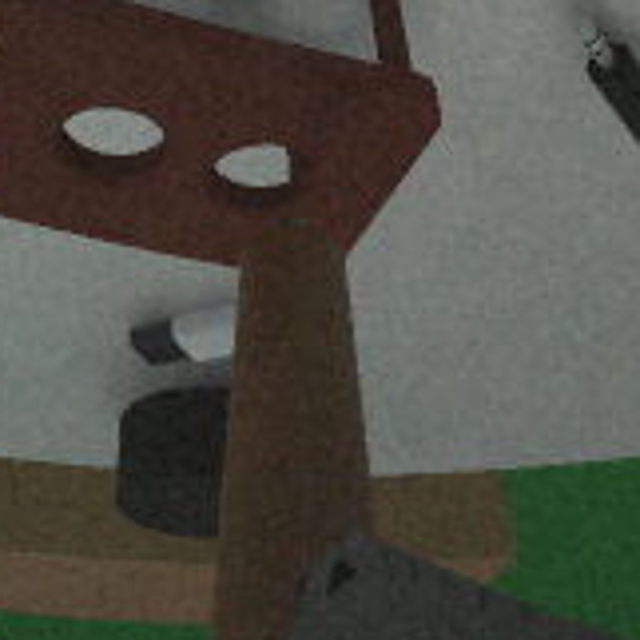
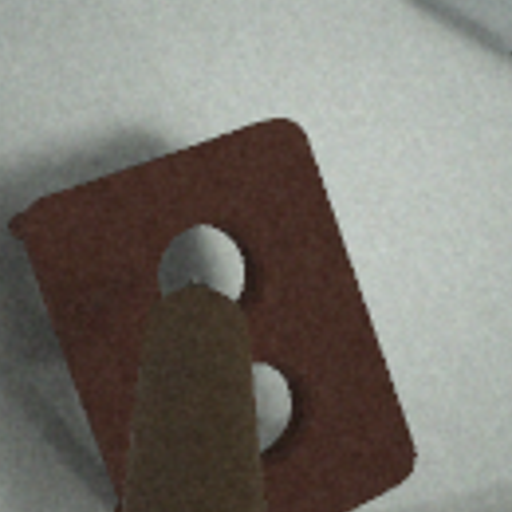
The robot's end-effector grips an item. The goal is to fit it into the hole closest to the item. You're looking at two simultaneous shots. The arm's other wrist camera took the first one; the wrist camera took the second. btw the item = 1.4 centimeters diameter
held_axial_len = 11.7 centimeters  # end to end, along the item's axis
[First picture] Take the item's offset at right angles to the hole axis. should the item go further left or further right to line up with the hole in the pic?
further left
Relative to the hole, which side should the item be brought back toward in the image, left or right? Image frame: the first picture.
Left
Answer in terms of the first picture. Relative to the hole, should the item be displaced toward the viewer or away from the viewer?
Away from the viewer
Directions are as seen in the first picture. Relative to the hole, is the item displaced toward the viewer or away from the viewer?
Toward the viewer
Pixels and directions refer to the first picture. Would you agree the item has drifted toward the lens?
Yes
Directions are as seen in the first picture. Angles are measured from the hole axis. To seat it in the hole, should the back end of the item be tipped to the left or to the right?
right
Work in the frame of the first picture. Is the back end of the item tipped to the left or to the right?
left
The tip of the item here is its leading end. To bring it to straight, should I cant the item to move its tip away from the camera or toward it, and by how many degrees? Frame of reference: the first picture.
Tip toward the camera, 29°
